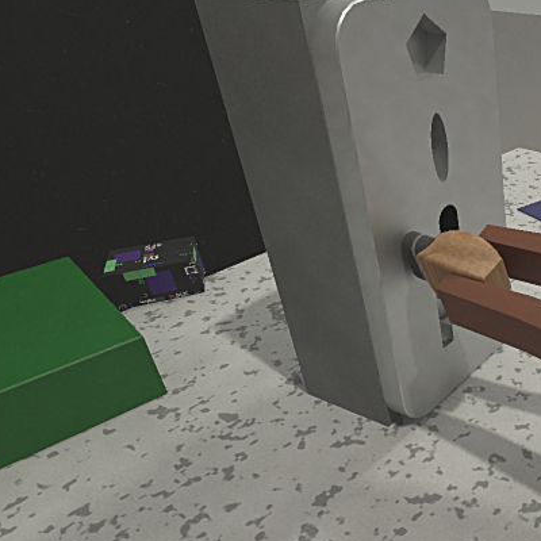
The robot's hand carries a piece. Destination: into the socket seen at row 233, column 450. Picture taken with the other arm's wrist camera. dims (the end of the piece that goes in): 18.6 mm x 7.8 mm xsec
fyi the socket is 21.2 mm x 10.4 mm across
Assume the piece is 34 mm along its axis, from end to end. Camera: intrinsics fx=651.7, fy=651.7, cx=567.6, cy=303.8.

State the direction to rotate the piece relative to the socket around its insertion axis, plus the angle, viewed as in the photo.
clockwise, 18°
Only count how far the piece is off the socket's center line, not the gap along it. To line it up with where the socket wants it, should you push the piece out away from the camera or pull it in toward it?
Push out
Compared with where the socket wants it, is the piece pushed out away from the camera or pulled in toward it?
Pulled in
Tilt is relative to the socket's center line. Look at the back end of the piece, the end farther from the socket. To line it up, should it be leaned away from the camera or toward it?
Away
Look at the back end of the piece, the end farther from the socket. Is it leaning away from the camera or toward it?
Toward it
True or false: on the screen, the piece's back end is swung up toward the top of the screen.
False
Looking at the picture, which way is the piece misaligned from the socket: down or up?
Down
